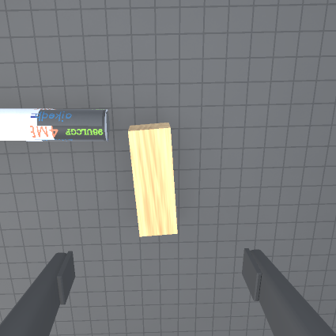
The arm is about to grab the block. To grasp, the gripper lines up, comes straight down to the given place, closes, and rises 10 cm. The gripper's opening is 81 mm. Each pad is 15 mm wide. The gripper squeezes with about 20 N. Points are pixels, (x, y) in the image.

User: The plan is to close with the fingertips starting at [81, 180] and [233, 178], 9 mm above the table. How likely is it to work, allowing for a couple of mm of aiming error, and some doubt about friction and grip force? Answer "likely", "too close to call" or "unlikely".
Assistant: likely
